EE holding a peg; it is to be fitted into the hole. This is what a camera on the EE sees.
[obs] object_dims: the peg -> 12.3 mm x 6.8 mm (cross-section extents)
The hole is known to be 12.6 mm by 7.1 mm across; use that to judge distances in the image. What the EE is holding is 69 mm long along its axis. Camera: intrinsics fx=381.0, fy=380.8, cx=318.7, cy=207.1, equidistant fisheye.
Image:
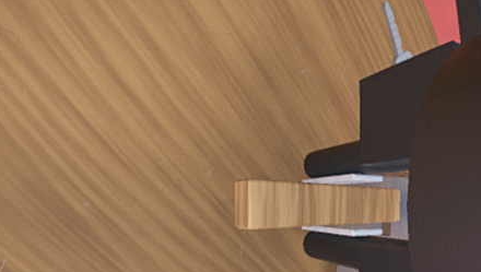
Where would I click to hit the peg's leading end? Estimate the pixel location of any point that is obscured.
(392, 205)
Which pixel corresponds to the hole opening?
(383, 219)
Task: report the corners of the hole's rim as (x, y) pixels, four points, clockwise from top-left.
(377, 203), (392, 204), (390, 236), (375, 234)
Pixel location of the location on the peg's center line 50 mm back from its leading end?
(297, 204)
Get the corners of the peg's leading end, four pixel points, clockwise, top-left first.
(386, 190), (399, 190), (399, 220), (386, 219)
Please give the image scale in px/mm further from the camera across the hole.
2.2
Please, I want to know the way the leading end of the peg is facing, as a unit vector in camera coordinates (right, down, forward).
[0.68, 0.00, 0.73]
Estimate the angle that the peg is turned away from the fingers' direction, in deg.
72 degrees
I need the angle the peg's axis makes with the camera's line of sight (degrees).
32 degrees
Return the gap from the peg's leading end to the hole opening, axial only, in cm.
0.32 cm
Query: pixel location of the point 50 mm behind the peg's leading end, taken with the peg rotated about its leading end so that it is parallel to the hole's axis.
(304, 210)
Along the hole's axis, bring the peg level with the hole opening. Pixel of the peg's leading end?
(396, 205)
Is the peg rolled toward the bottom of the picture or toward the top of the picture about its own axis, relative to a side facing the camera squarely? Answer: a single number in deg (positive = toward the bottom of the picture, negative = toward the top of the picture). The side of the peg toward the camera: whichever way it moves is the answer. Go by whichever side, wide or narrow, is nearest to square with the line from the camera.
0
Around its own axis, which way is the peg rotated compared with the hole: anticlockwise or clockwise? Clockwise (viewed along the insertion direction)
anticlockwise
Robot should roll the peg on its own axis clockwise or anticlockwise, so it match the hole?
clockwise
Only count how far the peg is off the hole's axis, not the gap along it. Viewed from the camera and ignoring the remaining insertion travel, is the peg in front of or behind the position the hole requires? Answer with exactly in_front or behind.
in_front
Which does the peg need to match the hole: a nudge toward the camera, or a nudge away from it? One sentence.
It needs a nudge away from the camera.
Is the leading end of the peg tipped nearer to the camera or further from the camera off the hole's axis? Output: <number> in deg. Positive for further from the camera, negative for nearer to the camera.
-3
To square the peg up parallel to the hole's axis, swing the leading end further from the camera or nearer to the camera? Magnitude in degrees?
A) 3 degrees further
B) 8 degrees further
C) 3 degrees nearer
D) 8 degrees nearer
A
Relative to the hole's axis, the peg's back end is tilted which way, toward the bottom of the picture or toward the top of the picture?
up
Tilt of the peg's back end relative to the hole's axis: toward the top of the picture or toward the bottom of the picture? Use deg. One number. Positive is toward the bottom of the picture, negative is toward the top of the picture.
-2
